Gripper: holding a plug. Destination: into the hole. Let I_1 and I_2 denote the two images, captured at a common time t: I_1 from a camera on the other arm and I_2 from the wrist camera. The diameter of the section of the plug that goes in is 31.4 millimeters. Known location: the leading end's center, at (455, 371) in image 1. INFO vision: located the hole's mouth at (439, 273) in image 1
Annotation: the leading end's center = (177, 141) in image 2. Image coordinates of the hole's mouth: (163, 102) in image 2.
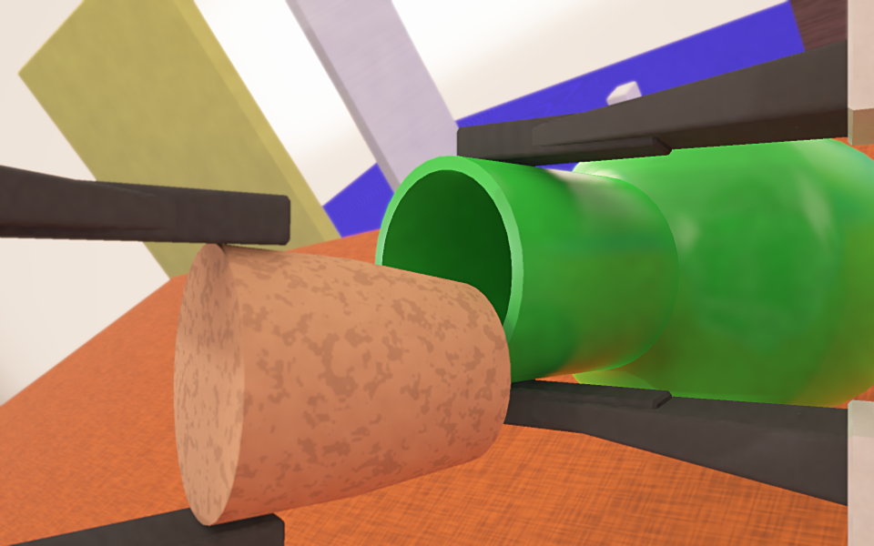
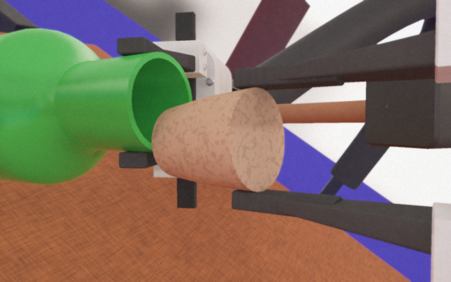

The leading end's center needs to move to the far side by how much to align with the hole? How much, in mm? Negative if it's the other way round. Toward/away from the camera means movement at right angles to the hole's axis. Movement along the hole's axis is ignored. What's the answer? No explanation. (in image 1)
4.7

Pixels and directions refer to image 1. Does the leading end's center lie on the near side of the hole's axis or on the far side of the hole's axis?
near side

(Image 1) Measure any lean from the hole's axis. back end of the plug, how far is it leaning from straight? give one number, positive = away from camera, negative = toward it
+6°

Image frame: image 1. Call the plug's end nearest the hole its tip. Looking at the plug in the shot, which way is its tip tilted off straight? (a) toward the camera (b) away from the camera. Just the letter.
a

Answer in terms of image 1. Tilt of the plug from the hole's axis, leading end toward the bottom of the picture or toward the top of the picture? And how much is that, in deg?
down, 3 degrees

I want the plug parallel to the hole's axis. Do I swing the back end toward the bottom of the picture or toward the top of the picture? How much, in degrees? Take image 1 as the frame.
down, 3 degrees
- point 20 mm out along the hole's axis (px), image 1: (326, 273)
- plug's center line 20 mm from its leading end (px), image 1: (330, 375)
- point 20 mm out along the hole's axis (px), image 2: (209, 100)
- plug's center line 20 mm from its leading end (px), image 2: (219, 140)
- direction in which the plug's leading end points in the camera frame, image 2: [-0.80, 0.02, 0.60]
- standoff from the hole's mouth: 1.8 mm
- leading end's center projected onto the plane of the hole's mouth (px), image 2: (174, 141)
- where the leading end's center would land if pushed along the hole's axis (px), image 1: (464, 369)

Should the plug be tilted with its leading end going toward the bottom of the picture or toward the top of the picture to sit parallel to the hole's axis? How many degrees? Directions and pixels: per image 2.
up, 3 degrees

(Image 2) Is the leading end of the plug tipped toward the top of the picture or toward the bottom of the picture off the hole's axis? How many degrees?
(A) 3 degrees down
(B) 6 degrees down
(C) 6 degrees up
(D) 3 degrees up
A
